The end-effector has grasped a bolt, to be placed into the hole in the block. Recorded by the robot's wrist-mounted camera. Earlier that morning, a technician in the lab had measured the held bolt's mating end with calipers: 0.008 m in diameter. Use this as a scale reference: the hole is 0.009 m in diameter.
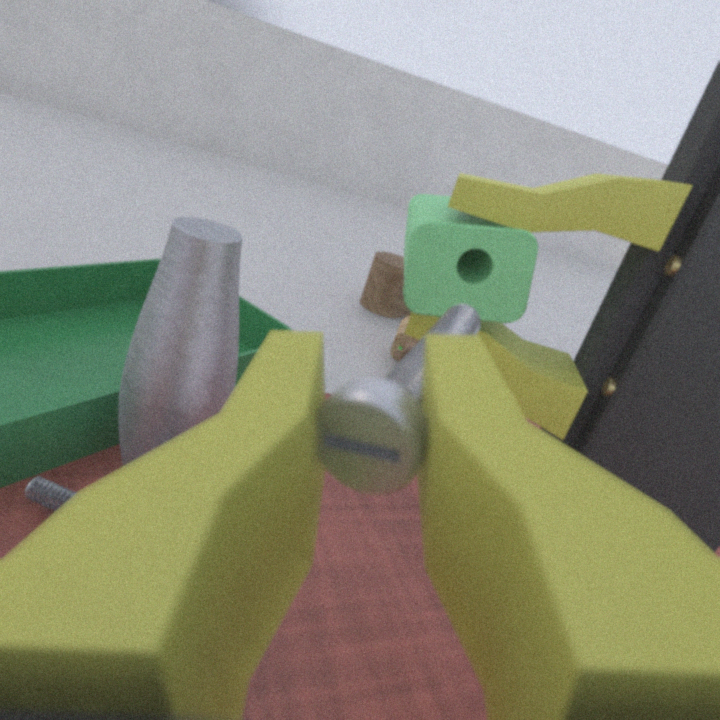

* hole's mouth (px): (474, 266)
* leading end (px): (462, 320)
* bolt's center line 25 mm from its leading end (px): (429, 363)
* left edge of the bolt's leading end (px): (445, 318)
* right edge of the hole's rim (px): (492, 266)
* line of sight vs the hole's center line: 13.7 deg
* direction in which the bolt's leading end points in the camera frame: [0.39, -0.35, 0.85]
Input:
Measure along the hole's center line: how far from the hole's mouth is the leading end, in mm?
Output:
Can't tell exactly from nearly end-on: about 23 to 38 mm. A side view would settle it.
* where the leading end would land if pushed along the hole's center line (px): (453, 290)
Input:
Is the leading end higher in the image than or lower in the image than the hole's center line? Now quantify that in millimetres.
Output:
6.2 mm lower
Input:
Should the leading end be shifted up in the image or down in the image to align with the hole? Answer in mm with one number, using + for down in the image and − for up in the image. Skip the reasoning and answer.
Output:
-6.2
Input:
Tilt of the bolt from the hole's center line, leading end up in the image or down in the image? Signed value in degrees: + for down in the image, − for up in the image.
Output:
-1.1
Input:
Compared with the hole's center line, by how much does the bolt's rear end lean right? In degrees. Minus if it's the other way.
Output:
-18.6
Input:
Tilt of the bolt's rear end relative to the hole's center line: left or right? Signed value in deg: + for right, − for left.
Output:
-18.6
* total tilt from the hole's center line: 18.7 deg
